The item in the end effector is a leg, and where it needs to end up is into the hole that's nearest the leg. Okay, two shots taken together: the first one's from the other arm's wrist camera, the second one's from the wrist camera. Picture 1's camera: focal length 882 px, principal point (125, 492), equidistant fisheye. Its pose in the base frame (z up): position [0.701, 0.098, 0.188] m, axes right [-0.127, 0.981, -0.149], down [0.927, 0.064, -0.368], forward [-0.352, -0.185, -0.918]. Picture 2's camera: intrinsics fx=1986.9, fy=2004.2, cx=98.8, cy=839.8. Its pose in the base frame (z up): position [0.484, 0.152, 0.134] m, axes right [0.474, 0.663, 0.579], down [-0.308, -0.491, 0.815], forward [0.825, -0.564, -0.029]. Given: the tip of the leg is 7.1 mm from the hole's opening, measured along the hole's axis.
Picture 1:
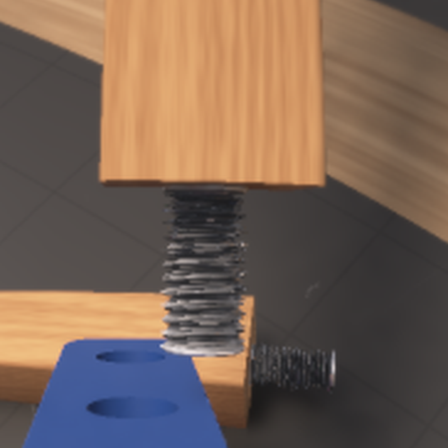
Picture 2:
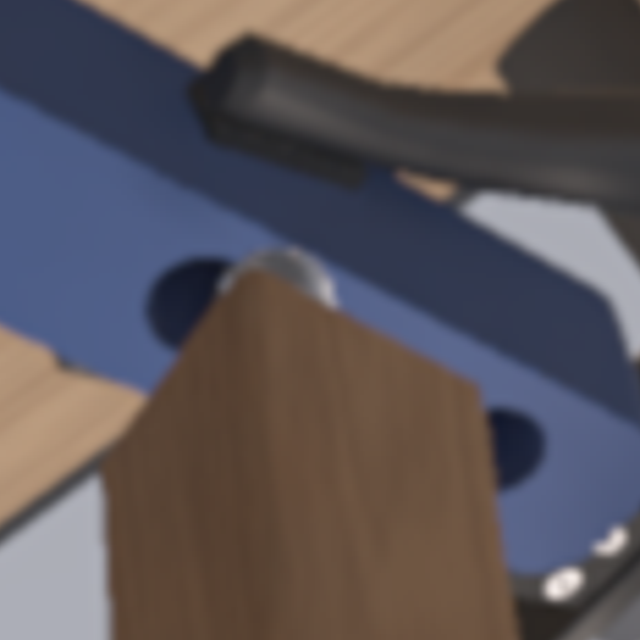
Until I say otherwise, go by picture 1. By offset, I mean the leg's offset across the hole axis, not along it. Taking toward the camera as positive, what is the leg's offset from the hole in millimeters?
1.2 mm

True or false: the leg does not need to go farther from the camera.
False

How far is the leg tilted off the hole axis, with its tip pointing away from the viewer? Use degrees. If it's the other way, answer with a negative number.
-1.1

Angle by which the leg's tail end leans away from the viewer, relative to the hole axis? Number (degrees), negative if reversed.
1.1
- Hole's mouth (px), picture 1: (132, 407)
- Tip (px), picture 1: (203, 350)
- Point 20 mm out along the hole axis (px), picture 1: (132, 238)
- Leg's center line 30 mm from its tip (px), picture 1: (206, 91)
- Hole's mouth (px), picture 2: (203, 307)
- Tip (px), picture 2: (273, 294)
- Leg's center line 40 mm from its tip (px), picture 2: (304, 608)
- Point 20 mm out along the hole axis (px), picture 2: (215, 447)
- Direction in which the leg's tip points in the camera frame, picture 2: [0.00, -0.76, 0.65]
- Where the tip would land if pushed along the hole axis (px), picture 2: (268, 247)
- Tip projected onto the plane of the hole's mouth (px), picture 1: (201, 410)
